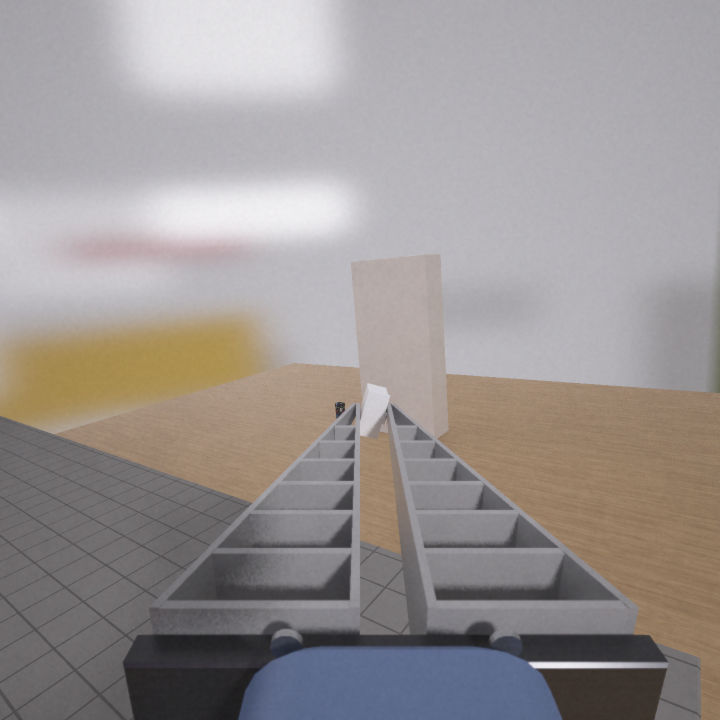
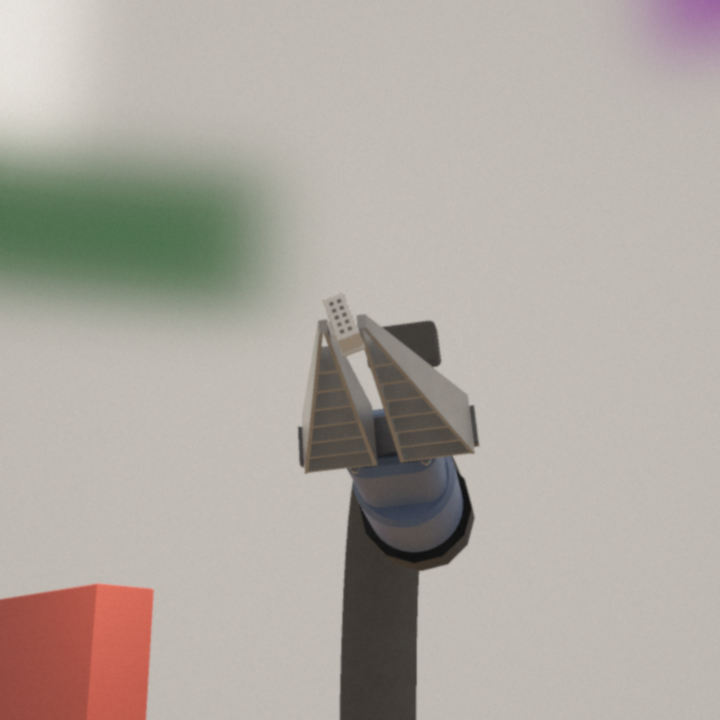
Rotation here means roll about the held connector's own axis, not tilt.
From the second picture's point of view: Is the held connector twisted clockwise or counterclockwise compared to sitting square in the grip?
counterclockwise
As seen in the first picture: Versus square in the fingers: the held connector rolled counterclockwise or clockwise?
clockwise
